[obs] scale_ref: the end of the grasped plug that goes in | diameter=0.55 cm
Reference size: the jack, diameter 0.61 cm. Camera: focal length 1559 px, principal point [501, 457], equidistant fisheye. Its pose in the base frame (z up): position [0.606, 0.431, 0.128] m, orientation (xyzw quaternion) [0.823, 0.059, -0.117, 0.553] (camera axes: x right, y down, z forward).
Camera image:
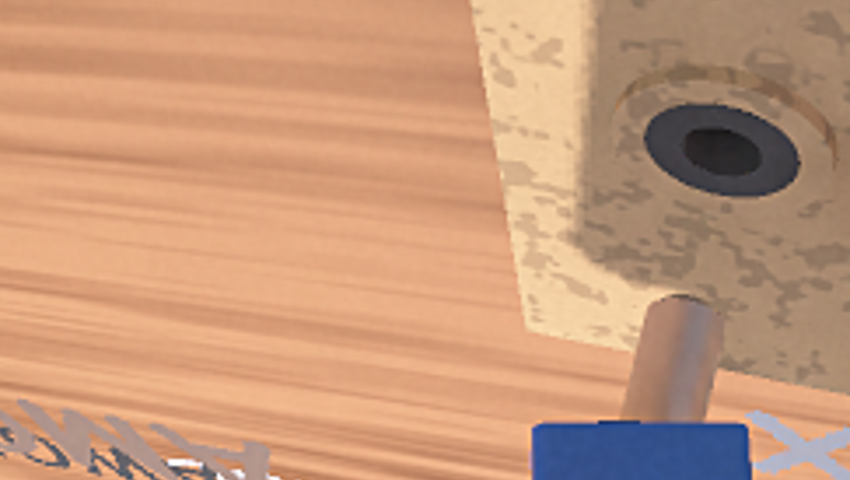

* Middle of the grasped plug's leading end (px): [688, 309]
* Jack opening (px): [721, 152]
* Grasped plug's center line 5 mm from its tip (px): [673, 374]
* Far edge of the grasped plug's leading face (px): [685, 322]
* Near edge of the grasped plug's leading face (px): [692, 295]
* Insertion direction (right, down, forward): [0.26, -0.90, 0.36]
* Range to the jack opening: 11.5 cm
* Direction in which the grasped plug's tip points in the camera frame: [0.26, -0.90, 0.36]
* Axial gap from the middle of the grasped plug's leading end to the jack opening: 15 mm
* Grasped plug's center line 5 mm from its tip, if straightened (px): [673, 374]
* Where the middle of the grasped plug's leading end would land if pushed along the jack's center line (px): [731, 128]
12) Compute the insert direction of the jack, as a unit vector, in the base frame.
[0.00, 0.00, -1.00]
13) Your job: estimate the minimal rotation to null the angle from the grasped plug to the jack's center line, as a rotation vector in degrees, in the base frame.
[0, 0, 0]
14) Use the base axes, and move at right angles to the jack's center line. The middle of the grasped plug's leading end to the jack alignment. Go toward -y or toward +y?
-y
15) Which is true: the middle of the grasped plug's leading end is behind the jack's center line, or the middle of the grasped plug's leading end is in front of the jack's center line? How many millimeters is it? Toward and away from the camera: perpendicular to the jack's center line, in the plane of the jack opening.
In front, 3 mm
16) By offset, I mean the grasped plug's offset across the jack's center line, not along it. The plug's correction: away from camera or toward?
Away from the camera.
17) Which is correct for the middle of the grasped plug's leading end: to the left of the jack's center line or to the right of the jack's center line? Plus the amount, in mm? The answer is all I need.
0 mm
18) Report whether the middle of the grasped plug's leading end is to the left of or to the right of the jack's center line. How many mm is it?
0 mm
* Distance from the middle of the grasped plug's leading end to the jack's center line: 3 mm
